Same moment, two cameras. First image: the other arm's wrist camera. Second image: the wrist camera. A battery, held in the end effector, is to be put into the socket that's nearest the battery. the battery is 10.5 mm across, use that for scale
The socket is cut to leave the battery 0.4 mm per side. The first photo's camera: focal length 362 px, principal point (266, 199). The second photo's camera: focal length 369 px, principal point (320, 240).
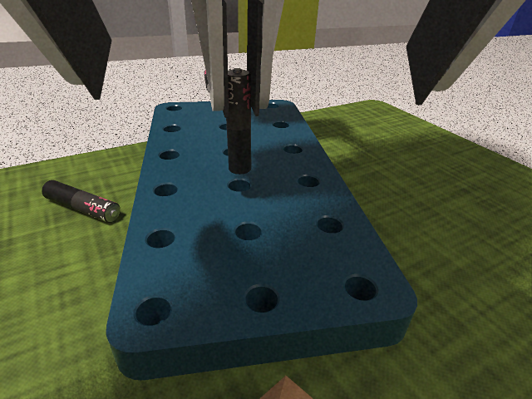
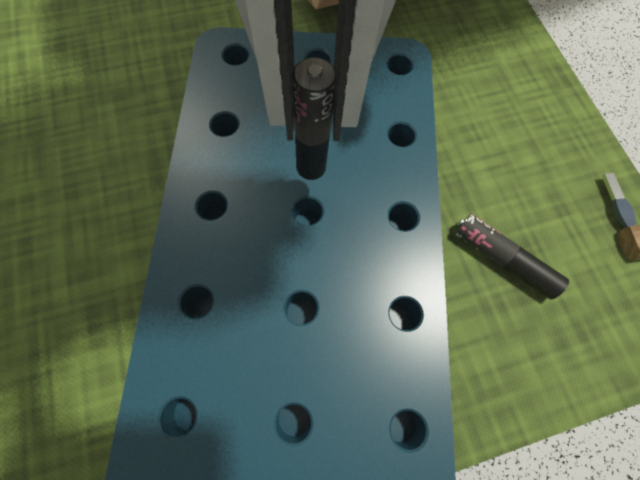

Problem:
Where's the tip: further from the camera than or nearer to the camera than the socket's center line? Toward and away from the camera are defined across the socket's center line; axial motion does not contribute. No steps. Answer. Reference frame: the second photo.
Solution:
further

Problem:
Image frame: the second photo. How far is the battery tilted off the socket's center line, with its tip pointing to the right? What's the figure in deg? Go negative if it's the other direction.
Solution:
-1.0
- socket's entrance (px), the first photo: (239, 184)
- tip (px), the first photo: (240, 169)
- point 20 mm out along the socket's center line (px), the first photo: (239, 149)
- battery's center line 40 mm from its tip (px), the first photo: (237, 82)
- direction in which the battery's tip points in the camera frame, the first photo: [-0.02, 0.82, 0.57]
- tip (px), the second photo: (311, 167)
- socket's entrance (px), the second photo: (307, 210)
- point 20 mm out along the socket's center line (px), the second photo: (307, 186)
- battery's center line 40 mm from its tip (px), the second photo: (314, 85)
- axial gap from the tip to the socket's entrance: 15.1 mm
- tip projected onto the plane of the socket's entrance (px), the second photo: (311, 187)
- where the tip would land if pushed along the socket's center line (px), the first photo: (240, 195)

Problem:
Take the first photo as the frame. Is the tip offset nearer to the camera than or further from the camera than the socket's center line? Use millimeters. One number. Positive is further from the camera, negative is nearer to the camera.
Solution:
-10.1

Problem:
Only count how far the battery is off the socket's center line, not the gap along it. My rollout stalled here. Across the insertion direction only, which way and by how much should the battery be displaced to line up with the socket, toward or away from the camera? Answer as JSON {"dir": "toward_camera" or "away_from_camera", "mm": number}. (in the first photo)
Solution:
{"dir": "away_from_camera", "mm": 10.1}
